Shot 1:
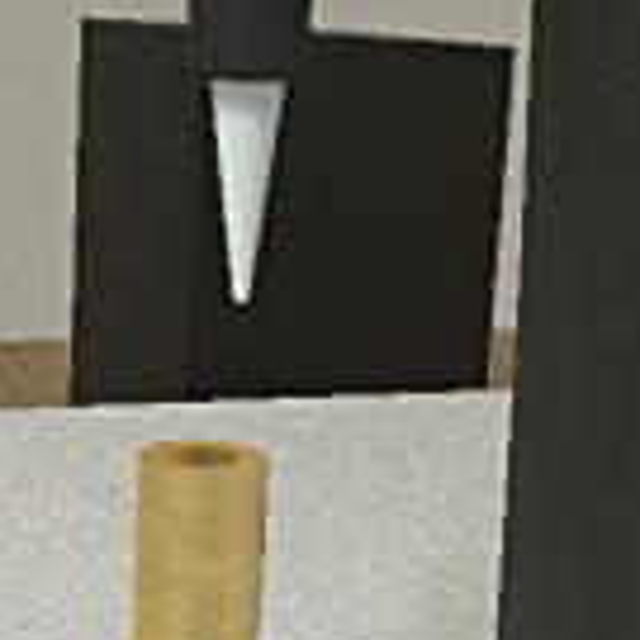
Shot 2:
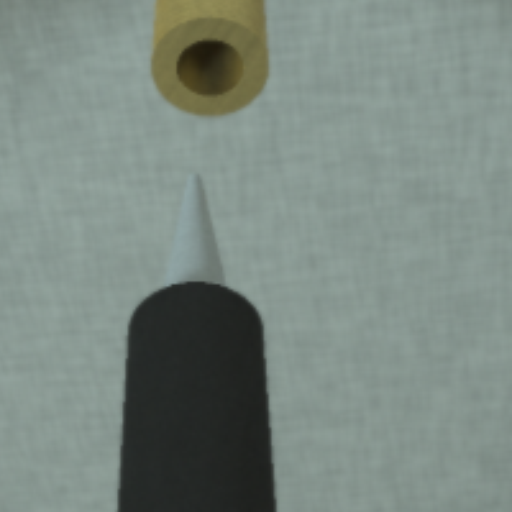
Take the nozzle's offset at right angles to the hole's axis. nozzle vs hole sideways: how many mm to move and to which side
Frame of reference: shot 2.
2 mm, right
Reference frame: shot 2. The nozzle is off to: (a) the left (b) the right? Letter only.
a
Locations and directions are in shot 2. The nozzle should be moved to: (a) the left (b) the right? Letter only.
b
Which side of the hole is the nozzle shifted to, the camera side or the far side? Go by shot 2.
The far side, 3 mm.
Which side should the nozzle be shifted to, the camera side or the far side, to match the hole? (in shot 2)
The camera side, 3 mm.
